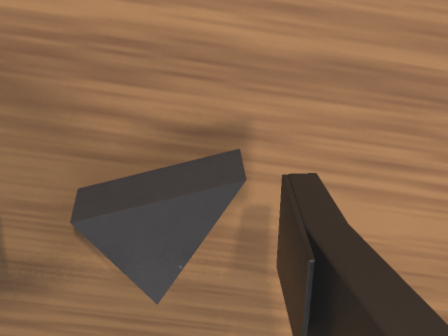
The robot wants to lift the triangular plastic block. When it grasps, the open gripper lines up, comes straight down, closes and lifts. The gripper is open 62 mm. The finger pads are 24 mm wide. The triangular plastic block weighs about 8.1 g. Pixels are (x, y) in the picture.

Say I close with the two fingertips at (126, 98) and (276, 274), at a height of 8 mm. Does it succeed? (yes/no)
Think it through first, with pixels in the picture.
Way in: clear.
The fingers overlap it by 6 mm from their tips.
Width at the pads: 18 mm
Once gripped, the pads press on it about 25° from head-on.
Weight: about 8.1 g
Center of mass: (157, 220), 13 mm horizontally from the middle of where it's gripped
The pads can hold that.
Answer: yes
